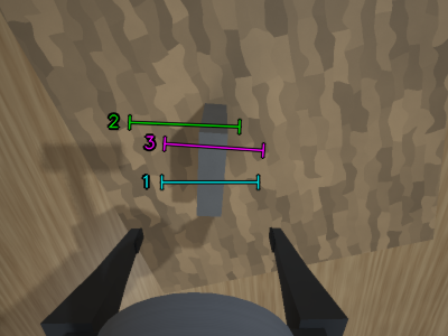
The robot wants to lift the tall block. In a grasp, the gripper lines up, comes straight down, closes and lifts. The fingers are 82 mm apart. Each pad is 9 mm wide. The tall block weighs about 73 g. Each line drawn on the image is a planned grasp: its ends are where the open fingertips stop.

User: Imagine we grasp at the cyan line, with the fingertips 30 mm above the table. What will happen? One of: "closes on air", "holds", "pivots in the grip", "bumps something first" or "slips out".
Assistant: holds
